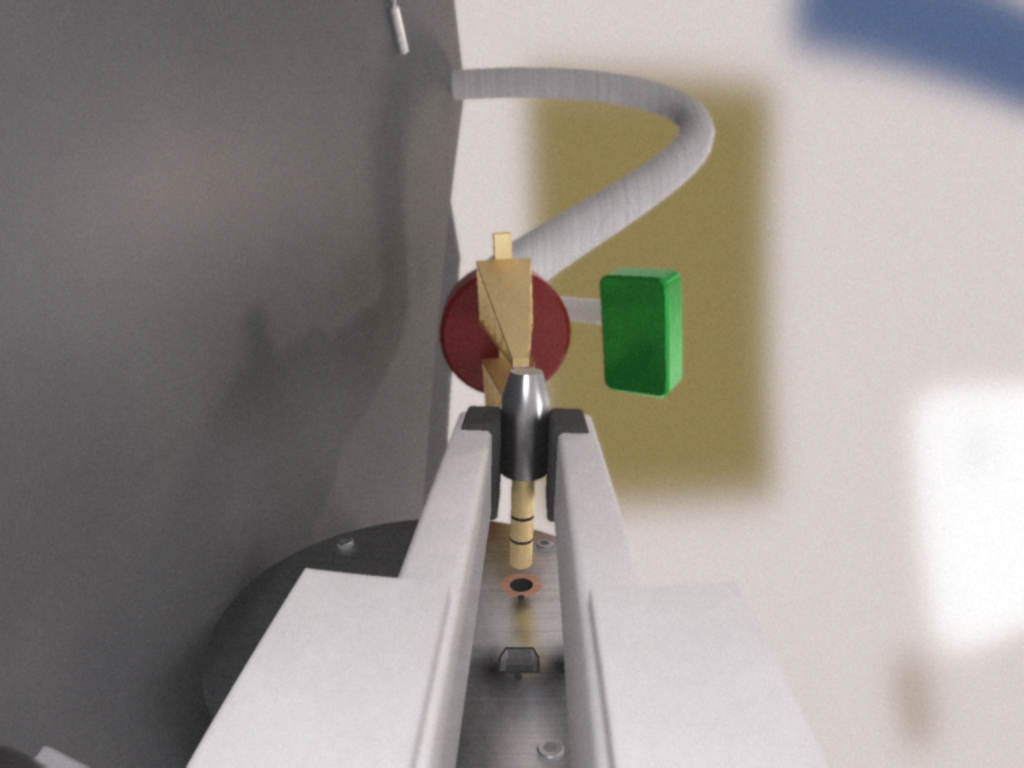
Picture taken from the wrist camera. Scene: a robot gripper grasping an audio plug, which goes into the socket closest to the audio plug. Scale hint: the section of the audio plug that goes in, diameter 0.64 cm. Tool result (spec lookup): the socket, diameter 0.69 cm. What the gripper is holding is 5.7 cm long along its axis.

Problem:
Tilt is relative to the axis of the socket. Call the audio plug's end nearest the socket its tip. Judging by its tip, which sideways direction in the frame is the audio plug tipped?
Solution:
Left

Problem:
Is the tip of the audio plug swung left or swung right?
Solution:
It's swung left.
